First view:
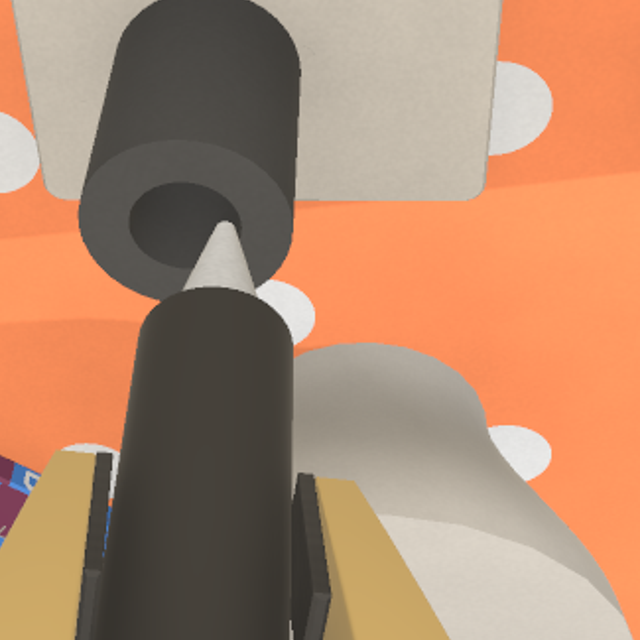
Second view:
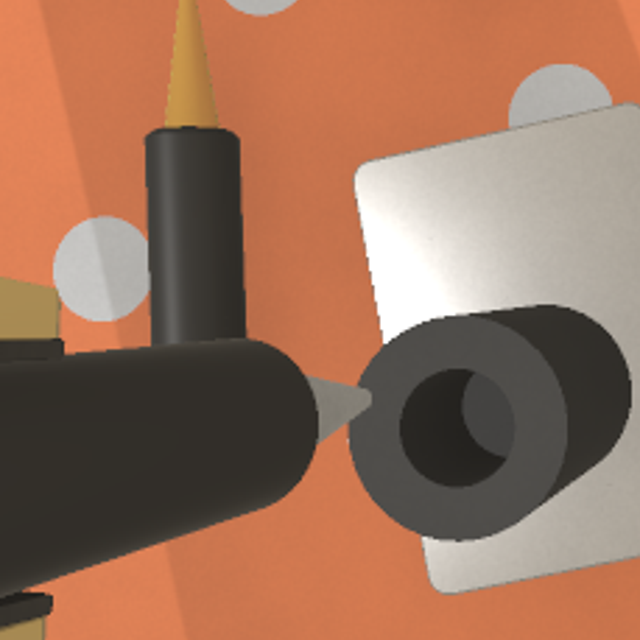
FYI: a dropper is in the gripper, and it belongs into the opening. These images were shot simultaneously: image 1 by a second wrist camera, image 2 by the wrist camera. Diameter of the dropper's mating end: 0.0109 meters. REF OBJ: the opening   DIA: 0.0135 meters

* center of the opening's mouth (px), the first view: [185, 226]
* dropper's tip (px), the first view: [225, 229]
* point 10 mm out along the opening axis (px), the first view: [176, 283]
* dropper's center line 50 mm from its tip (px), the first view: [195, 591]
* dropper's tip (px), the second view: [362, 398]
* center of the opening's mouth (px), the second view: [457, 427]
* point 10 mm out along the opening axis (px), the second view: [420, 442]
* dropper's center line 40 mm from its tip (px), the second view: [50, 465]
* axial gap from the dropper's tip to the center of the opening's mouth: 7.9 mm
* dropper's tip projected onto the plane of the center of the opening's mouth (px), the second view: [395, 390]
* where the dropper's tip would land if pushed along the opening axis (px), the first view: [230, 185]
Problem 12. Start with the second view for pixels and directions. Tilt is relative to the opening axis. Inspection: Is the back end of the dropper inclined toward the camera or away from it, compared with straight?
The back end is inclined 4° away from the camera.
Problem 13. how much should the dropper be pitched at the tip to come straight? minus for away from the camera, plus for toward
-4°
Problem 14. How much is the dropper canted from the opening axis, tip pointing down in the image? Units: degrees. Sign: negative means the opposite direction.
2
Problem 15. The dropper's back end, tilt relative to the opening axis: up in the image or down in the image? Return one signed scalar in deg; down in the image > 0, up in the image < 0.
-2
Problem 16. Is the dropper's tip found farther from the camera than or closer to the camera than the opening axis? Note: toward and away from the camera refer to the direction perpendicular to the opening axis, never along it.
farther
